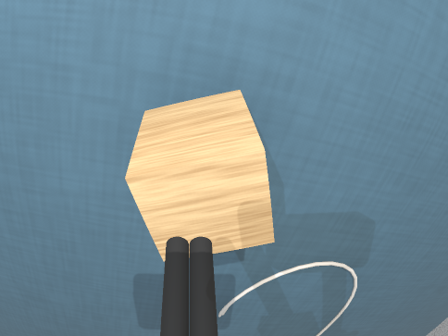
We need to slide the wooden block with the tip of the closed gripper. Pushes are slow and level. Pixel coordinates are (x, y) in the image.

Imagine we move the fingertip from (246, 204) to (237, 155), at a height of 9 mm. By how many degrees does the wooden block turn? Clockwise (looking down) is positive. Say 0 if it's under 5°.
-24
